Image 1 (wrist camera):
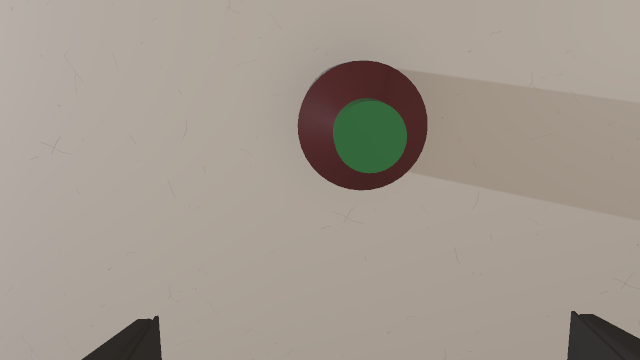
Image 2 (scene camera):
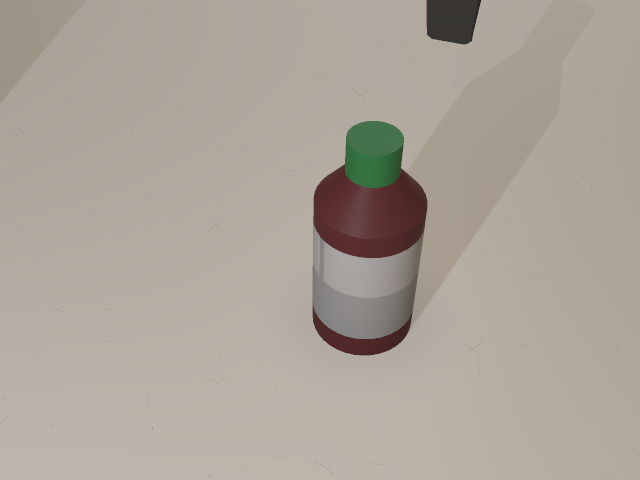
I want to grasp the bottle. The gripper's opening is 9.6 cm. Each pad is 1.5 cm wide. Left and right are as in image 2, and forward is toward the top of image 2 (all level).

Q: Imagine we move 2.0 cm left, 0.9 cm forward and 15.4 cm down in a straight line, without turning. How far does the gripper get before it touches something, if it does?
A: All the way
